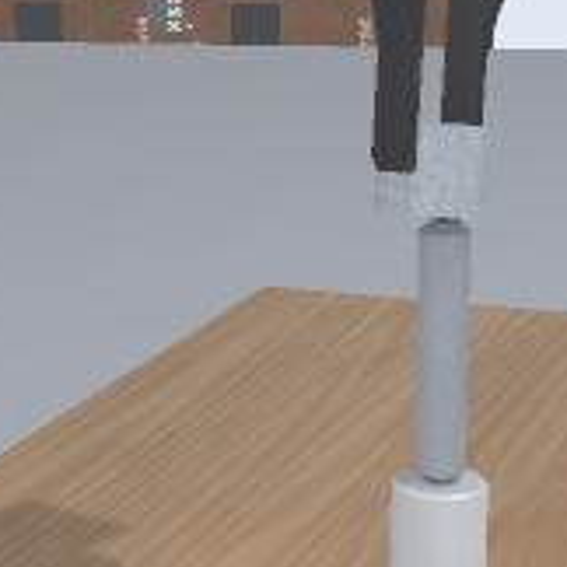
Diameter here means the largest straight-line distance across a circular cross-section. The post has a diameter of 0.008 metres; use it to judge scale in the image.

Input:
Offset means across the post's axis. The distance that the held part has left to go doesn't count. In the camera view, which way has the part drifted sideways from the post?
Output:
To the left

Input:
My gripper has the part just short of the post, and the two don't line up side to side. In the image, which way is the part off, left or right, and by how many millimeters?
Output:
Left, 2 mm

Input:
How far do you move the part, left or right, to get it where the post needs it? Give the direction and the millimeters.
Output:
2 mm right

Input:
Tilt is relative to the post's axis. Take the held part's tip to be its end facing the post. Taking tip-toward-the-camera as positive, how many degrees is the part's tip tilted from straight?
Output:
9 degrees

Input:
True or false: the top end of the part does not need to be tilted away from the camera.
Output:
True

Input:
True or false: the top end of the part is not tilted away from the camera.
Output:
False
